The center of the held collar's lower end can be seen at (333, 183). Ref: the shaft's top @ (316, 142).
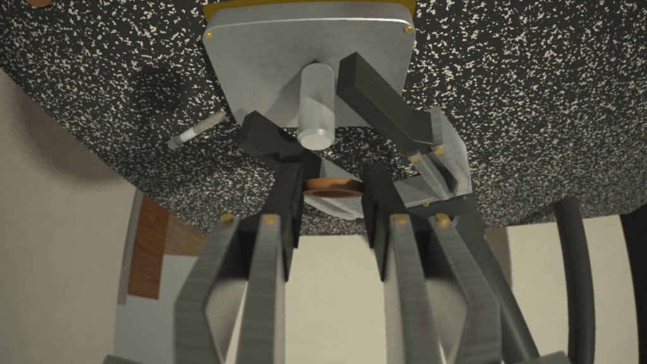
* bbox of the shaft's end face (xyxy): [300, 134, 331, 150]
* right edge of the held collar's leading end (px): (363, 184)
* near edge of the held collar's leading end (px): (333, 177)
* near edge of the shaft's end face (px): (315, 134)
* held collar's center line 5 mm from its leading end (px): (332, 193)
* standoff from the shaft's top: 23.3 mm
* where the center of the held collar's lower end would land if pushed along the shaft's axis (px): (332, 143)
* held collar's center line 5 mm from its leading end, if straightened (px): (333, 192)
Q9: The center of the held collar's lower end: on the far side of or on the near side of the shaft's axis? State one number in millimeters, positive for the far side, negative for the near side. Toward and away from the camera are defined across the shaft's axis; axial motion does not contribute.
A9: 1.2
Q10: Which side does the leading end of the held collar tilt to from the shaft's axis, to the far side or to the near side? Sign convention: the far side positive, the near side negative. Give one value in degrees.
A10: -14
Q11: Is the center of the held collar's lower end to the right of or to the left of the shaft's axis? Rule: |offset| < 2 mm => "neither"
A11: right
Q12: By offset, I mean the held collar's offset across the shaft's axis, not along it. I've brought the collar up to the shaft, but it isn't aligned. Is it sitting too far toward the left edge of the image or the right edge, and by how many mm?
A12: The right edge, 8.9 mm
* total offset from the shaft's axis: 9.0 mm
